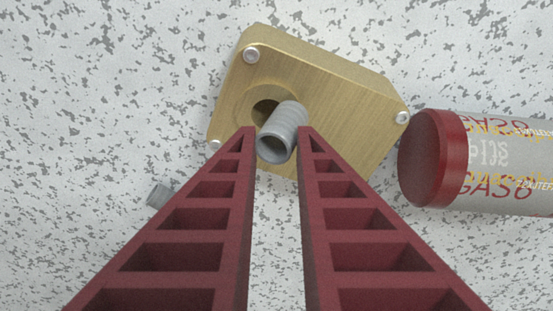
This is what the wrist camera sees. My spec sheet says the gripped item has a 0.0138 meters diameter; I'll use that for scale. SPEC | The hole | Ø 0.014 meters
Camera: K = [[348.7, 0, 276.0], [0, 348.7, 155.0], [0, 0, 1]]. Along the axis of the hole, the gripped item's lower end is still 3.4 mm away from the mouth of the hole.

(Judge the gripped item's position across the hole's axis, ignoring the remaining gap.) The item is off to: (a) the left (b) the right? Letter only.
b
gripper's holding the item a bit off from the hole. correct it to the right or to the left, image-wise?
to the left
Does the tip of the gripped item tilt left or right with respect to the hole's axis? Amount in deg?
right, 18.5 degrees
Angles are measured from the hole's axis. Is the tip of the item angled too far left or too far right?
Too far right
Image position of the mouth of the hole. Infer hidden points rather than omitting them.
[268, 114]
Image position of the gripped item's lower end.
[291, 116]
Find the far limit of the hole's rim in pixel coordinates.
[268, 129]
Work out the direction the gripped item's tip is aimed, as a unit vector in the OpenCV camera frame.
[0.32, -0.55, 0.77]
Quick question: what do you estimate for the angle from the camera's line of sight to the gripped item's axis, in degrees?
32.7 degrees
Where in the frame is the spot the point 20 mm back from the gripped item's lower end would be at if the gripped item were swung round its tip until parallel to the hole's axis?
[293, 144]
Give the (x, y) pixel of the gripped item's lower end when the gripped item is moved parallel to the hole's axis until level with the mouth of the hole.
[291, 112]
